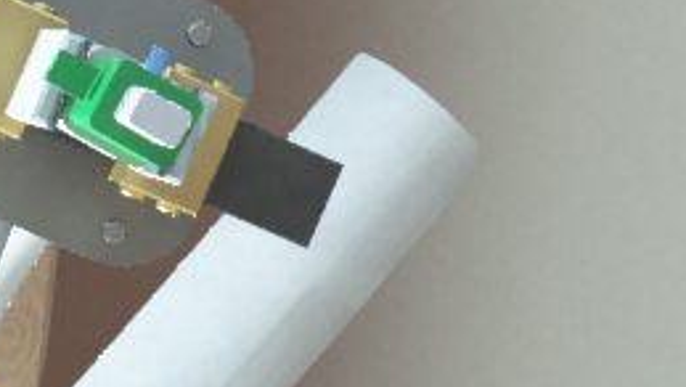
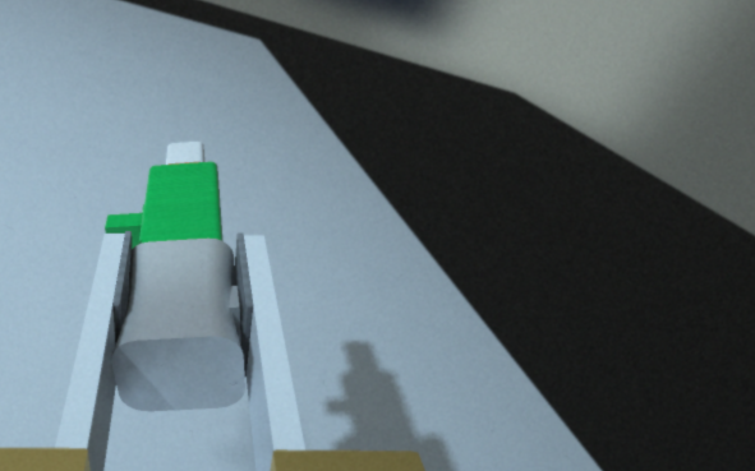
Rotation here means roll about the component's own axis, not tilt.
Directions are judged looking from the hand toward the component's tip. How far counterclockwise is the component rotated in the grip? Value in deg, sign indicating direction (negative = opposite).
6
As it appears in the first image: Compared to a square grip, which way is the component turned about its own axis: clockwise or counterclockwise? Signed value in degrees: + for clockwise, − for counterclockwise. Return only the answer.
6
